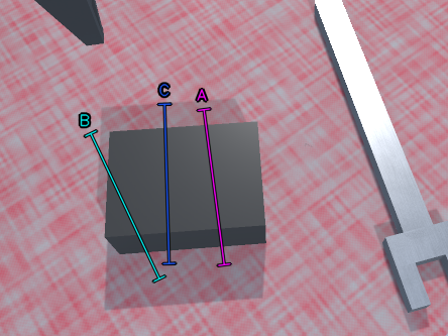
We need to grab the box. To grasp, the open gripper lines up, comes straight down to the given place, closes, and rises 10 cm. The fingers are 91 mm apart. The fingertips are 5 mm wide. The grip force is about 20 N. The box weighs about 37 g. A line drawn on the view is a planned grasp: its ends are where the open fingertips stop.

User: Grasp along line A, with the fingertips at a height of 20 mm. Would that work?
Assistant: Yes.
